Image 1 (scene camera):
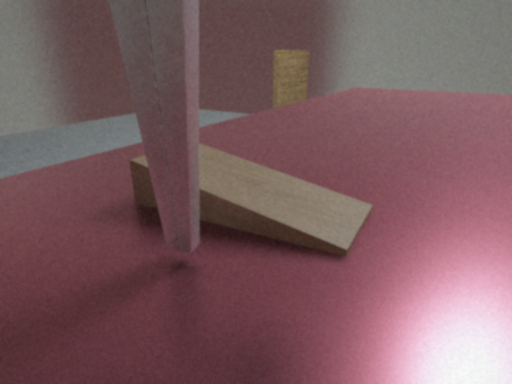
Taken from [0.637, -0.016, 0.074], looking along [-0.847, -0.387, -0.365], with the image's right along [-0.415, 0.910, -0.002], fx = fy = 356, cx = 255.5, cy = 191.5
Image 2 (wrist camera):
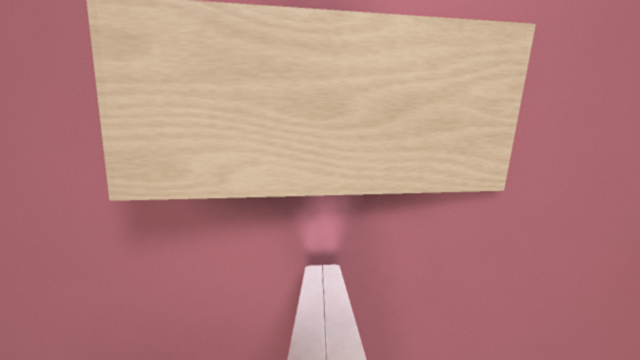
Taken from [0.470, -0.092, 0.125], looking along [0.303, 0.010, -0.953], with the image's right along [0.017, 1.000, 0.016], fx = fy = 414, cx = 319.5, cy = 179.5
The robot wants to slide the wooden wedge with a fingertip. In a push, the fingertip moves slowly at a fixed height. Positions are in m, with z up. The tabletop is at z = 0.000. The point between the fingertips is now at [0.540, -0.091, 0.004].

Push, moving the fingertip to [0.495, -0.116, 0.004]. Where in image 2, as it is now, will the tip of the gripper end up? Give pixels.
[233, 136]

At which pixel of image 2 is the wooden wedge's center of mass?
[277, 103]

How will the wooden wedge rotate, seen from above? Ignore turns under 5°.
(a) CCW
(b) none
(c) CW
c
